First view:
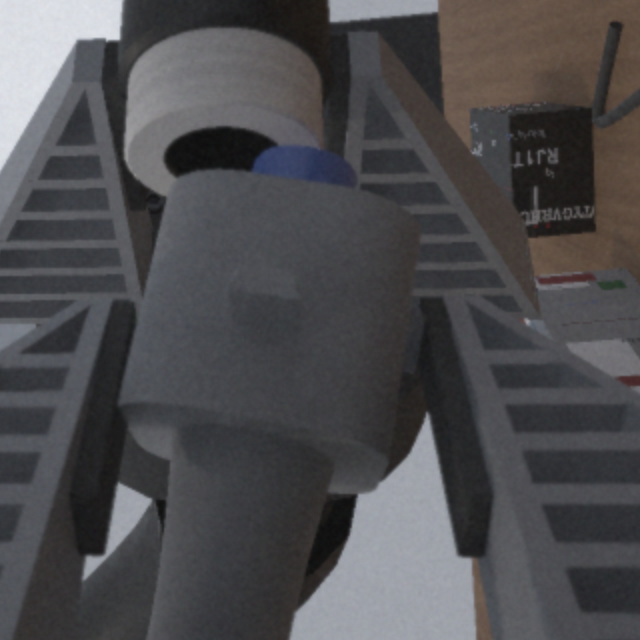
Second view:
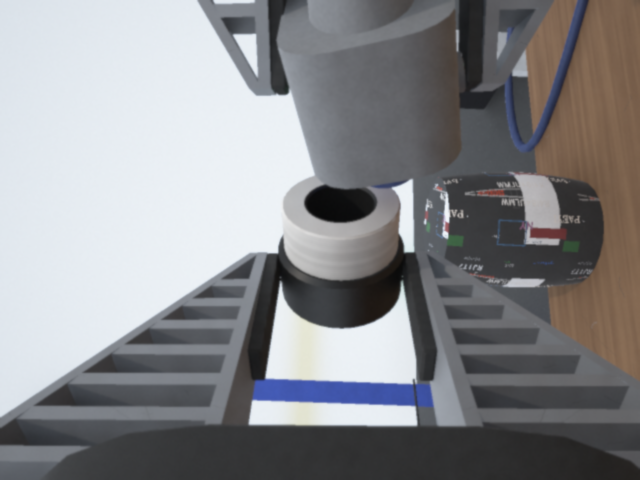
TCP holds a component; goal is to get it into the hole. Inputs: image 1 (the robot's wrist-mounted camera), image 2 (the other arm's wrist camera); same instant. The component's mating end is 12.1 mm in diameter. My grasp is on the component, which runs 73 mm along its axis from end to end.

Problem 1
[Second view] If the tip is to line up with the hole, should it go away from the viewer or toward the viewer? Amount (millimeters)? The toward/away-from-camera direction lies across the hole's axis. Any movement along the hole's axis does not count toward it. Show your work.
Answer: The second view: tip at (388, 170), hole at (340, 201)
The first view: tip at (306, 169), hole at (224, 160)
Let g be the gap along the axis, d the offset away from the second view's camera, and s the offset to the right in the second view
s ≈ 9.6 mm
In the second view it looks 6.1 mm out along the axis: 0.83 g + 0.56 d - 0.03 s = 6.1
In the first view it looks 1.0 mm out along the axis: 0.85 g - 0.53 d = 1.0
Solving: g = 4.3 mm, d = 5.0 mm
So: Toward, 5.0 mm

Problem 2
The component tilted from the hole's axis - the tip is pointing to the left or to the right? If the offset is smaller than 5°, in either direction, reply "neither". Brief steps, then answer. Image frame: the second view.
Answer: Tip at (388, 170)
30 mm back along its center line: (364, 24)
If it were straight, that would be at (397, 15)
The difference has a component of 33.4 px to the left
At about 6.04 px/mm, that's 33.4 / 6.04 = 5.5 mm
Its rear end leans asin(5.5 / 30) = 11° that way, so its tip points to the right
So: Right

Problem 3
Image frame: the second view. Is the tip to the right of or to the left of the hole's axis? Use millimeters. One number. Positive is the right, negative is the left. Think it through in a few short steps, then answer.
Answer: Tip at (388, 170), hole at (340, 201)
Gap along the axis ≈ 4.3 mm
Pushed straight in, it lands at (387, 188)
Its miss has a component of 46.6 px to the right
Scale that way ≈ 4.86 px/mm
Offset = 46.6 / 4.86 = 9.6 mm
So: 9.6

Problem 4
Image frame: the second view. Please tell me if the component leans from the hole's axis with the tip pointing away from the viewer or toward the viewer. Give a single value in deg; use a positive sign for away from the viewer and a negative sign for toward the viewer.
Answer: 5
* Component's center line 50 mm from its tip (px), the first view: (222, 617)
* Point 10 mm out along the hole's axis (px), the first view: (223, 232)
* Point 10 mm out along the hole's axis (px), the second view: (340, 157)
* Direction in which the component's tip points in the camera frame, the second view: [0.22, 0.72, 0.66]
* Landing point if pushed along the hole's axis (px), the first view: (305, 138)
